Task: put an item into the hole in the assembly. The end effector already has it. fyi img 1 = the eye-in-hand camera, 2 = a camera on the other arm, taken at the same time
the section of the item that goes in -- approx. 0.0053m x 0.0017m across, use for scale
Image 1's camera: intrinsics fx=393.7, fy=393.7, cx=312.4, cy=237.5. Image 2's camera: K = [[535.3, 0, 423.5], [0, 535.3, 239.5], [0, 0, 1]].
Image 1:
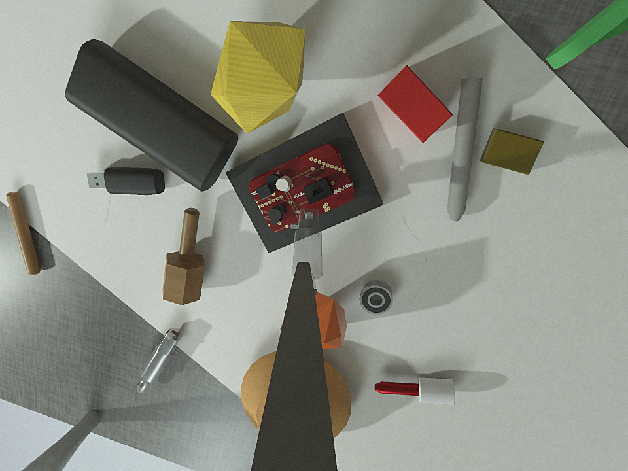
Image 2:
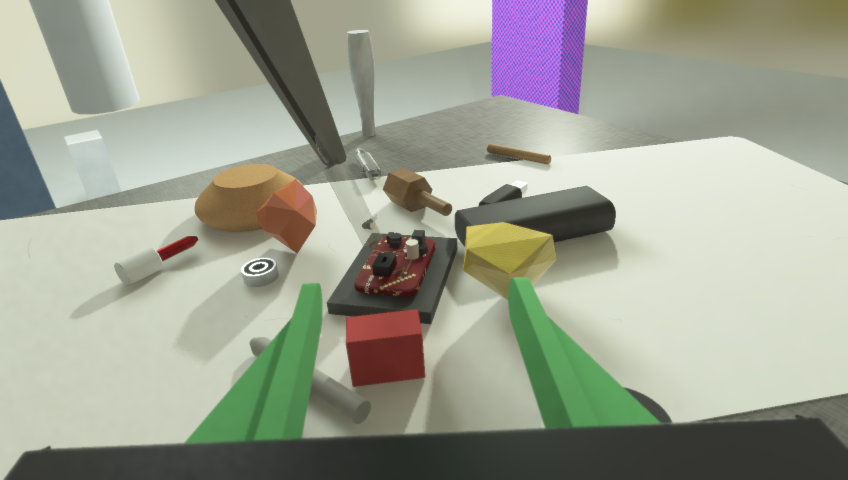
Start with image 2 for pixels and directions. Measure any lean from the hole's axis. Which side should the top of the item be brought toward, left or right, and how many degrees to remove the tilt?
Right, 19°

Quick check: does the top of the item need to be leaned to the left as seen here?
No.

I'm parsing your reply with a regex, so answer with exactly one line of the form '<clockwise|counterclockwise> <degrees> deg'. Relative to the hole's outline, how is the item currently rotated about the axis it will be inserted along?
clockwise 30 deg

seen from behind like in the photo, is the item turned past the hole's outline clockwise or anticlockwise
clockwise

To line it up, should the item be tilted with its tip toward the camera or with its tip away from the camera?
Tilt it 7° with its tip away from the camera.

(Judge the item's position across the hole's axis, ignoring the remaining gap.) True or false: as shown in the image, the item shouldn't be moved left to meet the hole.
True

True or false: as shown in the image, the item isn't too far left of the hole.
False

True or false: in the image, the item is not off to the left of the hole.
False

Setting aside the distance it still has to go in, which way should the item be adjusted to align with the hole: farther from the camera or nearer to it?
Nearer
